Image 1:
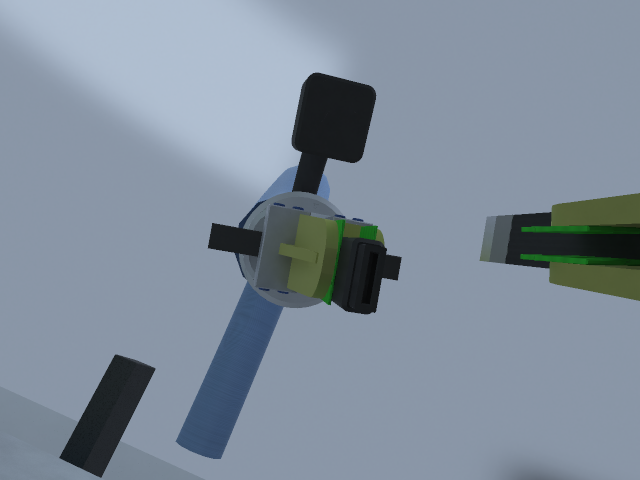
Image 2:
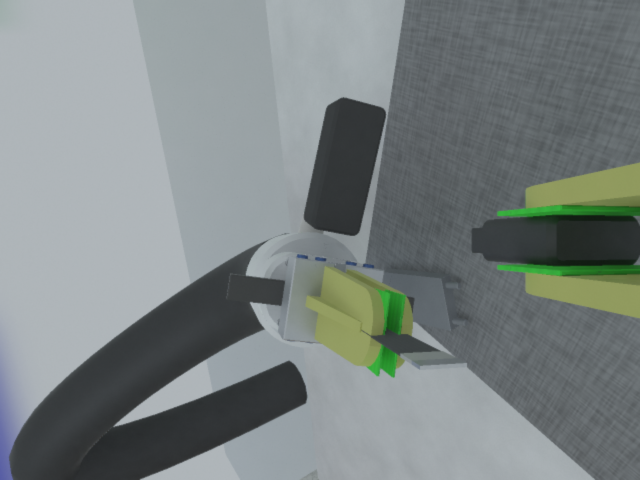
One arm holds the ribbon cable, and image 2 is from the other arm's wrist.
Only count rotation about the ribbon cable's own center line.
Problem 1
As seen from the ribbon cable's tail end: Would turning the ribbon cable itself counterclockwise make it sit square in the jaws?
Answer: yes

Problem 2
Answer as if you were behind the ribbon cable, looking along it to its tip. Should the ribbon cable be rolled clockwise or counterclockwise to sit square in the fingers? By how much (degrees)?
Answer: counterclockwise, 8°

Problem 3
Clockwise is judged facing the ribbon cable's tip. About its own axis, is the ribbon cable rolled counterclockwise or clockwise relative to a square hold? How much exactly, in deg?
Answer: counterclockwise, 8°

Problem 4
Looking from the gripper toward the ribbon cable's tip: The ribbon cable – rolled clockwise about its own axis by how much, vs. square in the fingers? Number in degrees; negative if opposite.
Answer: +8
